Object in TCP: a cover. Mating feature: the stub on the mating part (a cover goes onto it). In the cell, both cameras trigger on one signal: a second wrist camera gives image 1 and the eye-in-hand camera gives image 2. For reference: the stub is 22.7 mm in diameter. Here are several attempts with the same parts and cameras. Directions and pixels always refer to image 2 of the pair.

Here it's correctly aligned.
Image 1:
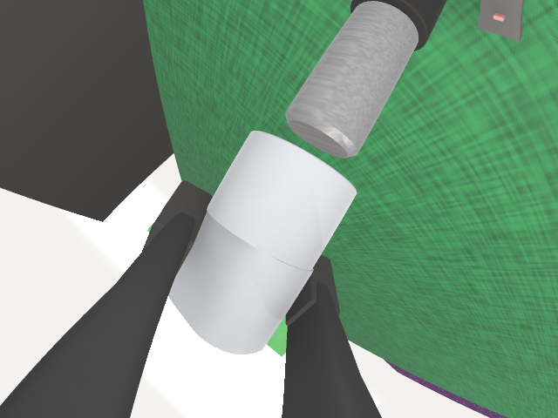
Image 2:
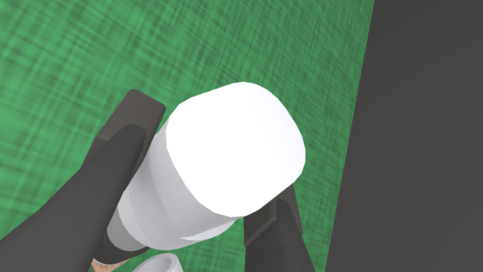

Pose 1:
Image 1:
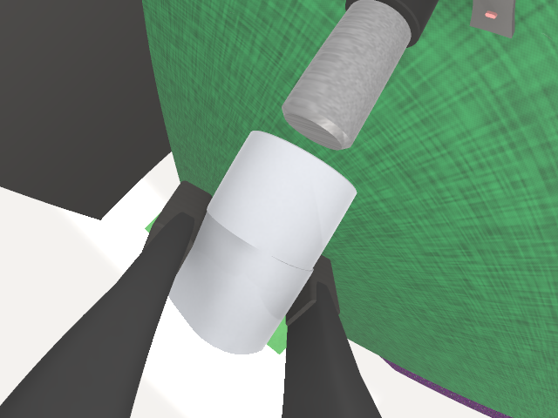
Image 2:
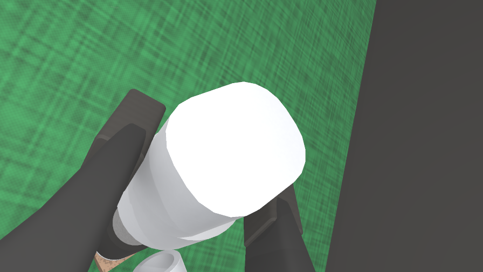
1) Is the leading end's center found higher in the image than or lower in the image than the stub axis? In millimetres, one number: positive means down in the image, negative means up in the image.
+3

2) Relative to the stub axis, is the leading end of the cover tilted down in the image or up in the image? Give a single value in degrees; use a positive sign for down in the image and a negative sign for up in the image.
0

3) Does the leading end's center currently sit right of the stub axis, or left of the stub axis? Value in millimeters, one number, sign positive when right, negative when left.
-2

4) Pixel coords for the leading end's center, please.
[168, 198]

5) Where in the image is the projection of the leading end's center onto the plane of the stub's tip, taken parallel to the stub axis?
[160, 204]
